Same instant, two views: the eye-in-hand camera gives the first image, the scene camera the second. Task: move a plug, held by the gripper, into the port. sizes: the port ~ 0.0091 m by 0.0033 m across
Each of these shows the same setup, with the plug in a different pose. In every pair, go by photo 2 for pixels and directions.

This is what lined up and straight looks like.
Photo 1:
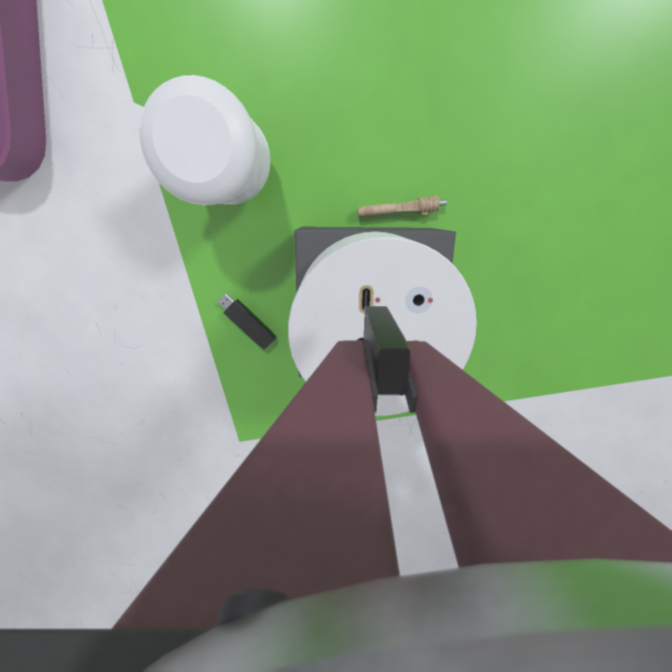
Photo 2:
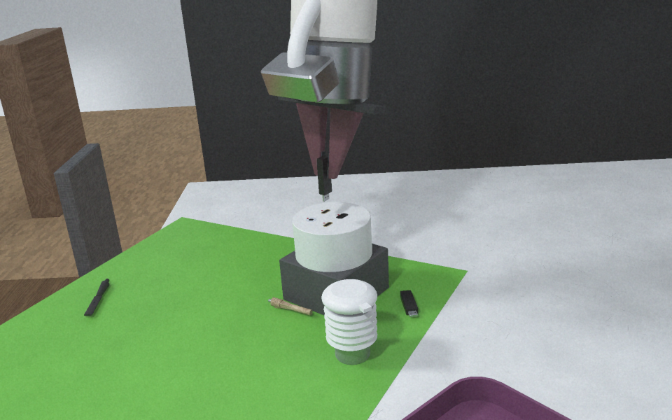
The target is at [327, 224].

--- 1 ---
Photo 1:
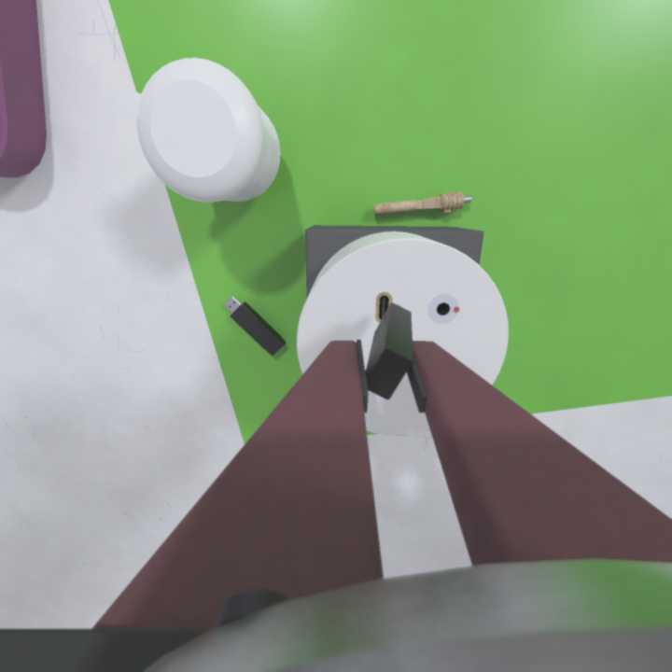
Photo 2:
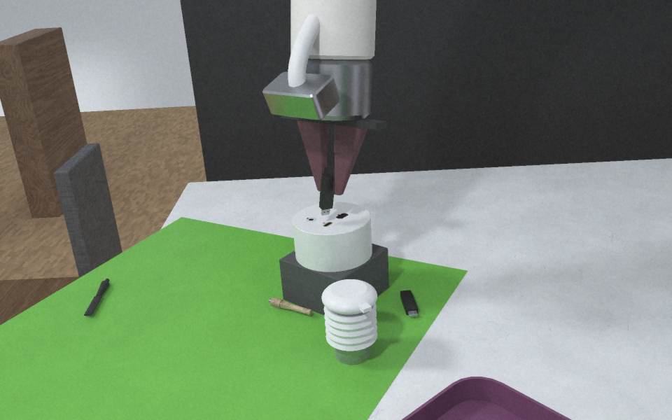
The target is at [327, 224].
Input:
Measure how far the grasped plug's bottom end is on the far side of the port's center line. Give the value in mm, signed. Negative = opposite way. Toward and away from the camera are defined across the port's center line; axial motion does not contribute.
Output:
1.2

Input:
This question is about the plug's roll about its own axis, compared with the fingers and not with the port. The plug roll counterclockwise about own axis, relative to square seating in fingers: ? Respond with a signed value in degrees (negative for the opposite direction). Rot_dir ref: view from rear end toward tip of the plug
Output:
-23.9

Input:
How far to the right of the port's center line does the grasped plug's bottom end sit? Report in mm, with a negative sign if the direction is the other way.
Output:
-1.6

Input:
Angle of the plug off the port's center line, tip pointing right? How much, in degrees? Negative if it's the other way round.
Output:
-7.6
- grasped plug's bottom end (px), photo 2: [325, 214]
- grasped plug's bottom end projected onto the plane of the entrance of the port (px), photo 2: [326, 223]

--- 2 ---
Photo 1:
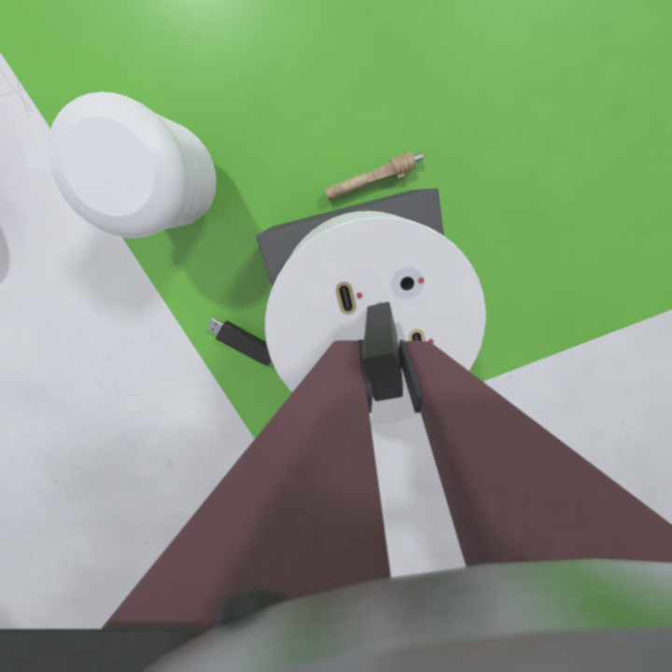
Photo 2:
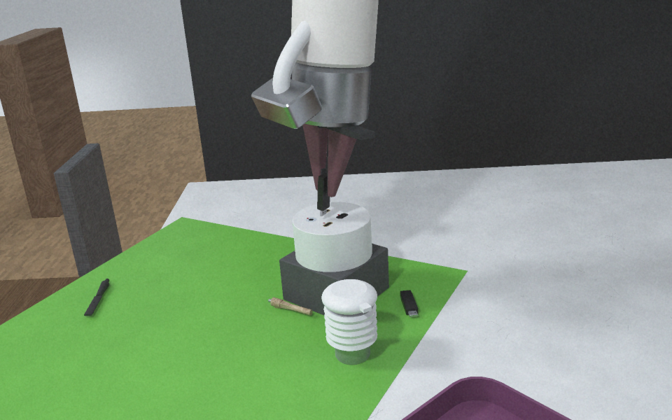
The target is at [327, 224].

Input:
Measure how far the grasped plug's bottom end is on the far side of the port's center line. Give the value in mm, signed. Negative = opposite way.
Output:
11.1

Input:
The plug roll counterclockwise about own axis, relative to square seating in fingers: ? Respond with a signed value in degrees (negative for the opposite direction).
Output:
16.2

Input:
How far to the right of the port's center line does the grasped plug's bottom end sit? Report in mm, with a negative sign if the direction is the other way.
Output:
-3.7

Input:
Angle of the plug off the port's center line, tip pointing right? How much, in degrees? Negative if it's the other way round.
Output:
-5.3
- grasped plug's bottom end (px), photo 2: [323, 214]
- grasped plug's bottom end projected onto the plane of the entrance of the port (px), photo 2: [323, 219]

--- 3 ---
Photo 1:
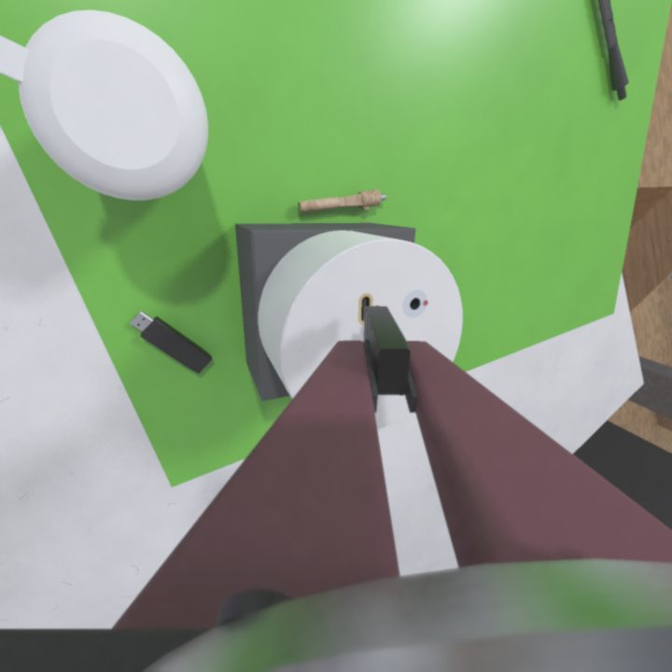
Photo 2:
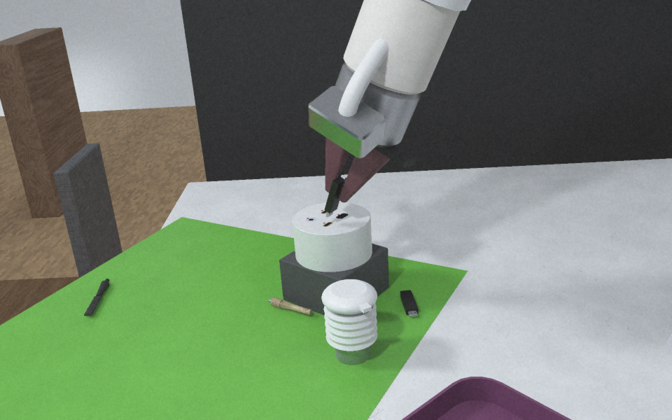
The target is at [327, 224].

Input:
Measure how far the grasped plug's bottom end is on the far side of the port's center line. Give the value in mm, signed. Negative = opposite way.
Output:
-1.6

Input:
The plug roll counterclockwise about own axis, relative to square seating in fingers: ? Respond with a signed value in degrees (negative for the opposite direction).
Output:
0.0

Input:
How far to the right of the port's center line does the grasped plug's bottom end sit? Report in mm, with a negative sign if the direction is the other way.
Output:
1.7

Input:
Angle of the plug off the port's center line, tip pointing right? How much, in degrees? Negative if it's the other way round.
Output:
-15.5
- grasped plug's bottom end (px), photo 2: [329, 215]
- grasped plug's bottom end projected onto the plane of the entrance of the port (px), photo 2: [329, 224]

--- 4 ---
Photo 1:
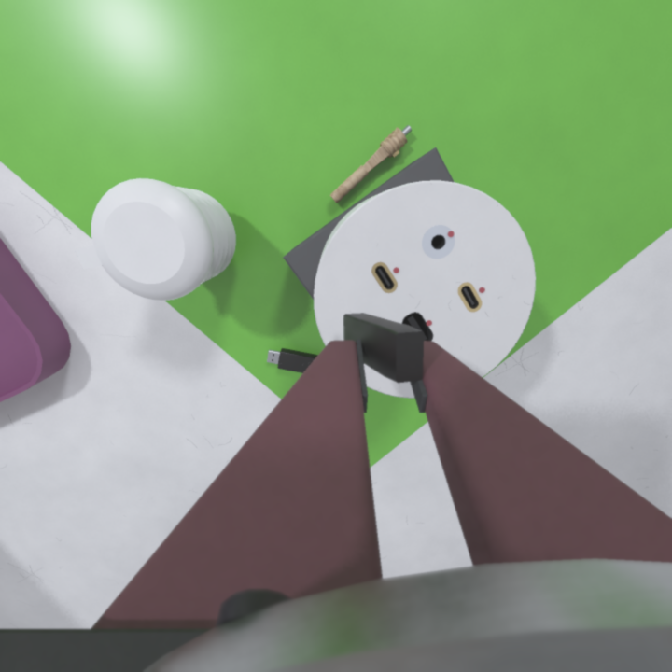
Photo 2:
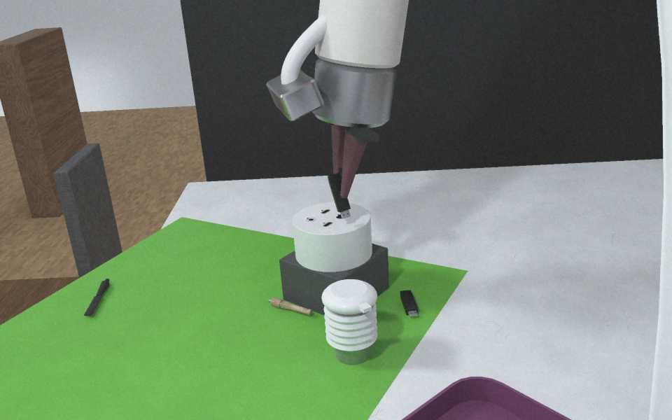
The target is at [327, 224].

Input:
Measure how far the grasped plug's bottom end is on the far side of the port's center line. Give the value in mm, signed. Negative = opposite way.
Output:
-8.3

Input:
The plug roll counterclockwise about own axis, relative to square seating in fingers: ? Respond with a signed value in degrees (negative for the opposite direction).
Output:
1.4

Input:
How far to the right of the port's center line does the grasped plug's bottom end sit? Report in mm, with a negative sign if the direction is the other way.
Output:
17.5

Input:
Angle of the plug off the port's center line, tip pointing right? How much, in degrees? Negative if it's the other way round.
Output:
13.1
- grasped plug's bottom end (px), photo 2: [346, 217]
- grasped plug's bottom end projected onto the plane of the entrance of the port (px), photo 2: [346, 226]

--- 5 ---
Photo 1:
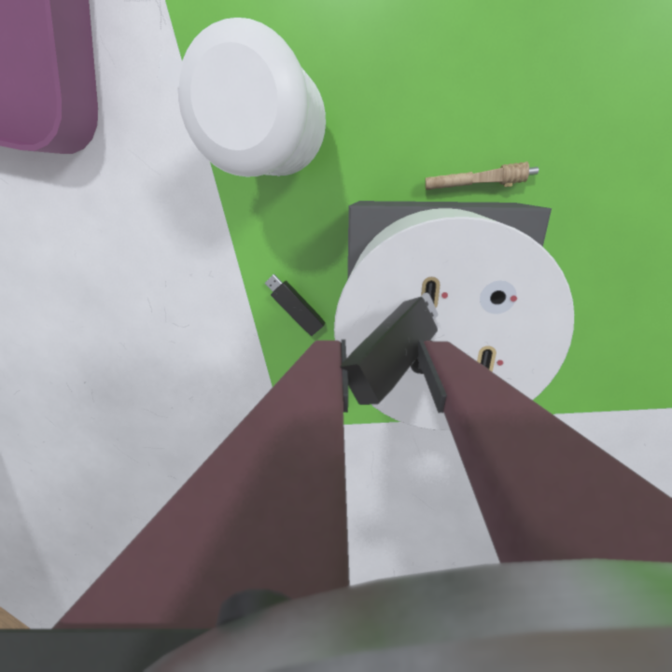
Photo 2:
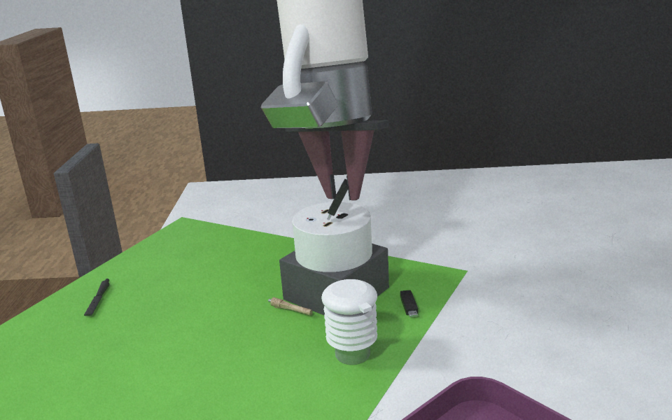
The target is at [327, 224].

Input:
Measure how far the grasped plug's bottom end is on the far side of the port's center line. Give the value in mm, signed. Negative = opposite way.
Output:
1.0

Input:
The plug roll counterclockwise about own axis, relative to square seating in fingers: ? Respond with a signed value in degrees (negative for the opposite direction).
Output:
35.1

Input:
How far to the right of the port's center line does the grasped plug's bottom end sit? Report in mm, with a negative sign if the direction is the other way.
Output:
1.2

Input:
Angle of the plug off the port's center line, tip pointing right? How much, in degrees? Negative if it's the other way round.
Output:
-27.0
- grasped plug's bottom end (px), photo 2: [328, 218]
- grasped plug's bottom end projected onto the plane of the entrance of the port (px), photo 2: [329, 223]
